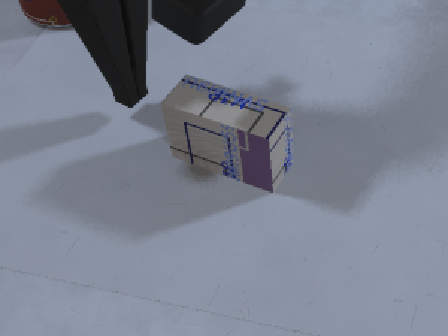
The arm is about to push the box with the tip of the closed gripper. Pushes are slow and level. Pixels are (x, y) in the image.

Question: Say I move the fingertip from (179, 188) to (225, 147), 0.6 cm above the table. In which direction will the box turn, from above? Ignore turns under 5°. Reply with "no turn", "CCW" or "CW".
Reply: CW
